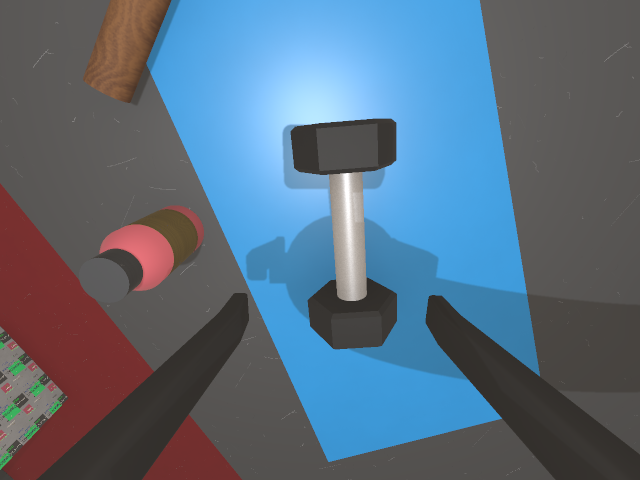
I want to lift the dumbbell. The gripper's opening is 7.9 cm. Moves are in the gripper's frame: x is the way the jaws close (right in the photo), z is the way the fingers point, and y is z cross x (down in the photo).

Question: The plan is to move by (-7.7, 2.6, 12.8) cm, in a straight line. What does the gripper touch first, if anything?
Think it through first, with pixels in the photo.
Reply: Path of the gripper's tip: (337, 308) to (237, 256)
Height above the table: 14.0 cm to 1.3 cm
After 11.5 cm, a finger hits the bottle at (166, 269).
Answer: The bottle
